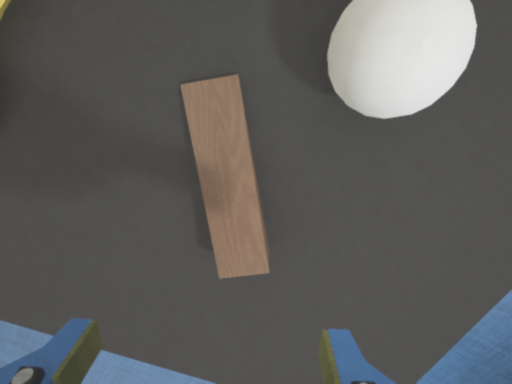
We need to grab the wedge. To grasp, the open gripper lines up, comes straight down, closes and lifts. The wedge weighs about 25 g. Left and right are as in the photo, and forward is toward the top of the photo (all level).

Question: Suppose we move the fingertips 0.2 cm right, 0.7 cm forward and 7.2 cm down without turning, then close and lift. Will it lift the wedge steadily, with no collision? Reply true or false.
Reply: true
